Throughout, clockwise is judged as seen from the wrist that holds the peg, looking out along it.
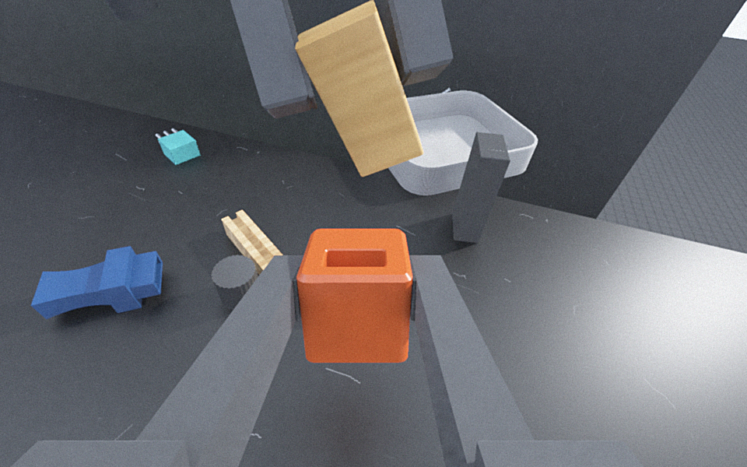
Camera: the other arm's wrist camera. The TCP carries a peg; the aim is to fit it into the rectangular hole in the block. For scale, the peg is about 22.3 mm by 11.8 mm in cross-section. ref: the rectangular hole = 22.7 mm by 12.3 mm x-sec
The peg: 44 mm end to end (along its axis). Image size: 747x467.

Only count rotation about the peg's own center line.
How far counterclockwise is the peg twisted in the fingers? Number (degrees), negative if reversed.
-9
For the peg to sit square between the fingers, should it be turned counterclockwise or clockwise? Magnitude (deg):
9° counterclockwise
